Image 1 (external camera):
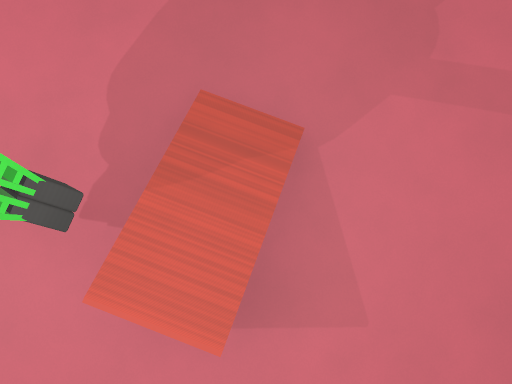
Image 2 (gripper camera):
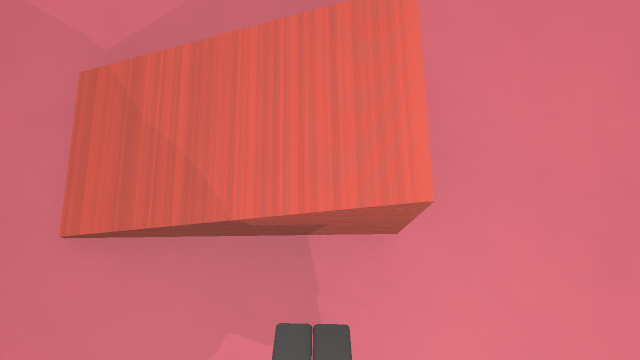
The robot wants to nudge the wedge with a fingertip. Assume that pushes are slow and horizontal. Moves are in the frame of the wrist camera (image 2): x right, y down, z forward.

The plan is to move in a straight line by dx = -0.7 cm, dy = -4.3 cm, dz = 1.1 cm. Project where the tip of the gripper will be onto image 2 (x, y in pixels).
[286, 188]

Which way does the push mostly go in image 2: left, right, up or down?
up

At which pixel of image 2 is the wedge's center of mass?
[277, 134]

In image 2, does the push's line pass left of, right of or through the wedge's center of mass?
Through it

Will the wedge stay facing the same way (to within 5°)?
Yes.
